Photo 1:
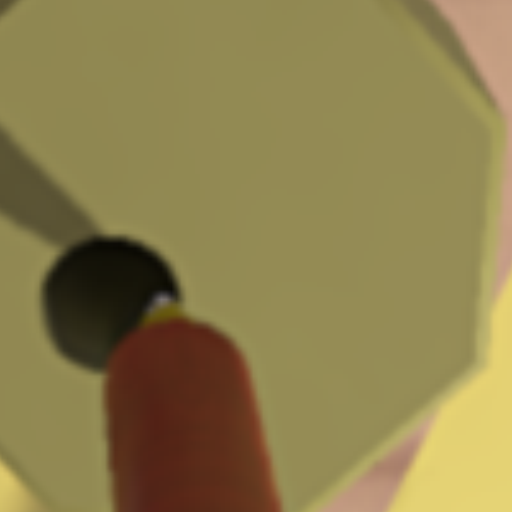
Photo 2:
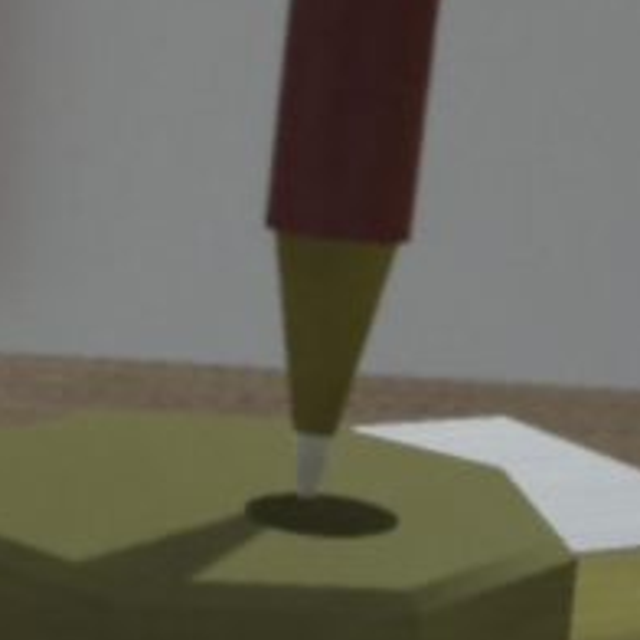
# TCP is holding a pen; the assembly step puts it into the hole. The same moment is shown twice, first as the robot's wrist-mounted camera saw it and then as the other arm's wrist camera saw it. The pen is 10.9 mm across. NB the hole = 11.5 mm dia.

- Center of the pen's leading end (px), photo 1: [163, 302]
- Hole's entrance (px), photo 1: [110, 305]
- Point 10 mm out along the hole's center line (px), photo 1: [108, 340]
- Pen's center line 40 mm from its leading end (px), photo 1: [194, 495]
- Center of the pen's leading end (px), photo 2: [306, 496]
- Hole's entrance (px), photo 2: [320, 514]
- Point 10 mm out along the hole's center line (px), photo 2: [330, 381]
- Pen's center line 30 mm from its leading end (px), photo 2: [353, 95]
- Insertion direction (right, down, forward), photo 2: [-0.05, 0.97, 0.22]
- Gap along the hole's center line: 0.2 mm
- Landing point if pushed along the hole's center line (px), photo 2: [306, 498]
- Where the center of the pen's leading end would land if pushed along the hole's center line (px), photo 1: [163, 301]
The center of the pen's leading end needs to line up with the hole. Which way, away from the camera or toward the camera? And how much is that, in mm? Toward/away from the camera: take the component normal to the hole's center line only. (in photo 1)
Away, 0.4 mm
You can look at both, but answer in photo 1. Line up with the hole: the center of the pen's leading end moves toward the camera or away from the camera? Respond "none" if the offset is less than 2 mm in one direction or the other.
none
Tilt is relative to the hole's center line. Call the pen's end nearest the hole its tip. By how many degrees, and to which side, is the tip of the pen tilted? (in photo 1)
3° to the left
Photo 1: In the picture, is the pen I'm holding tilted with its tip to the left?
Yes
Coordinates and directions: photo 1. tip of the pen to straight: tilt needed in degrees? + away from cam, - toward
+3°
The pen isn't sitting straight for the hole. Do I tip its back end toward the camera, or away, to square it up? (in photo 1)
Toward
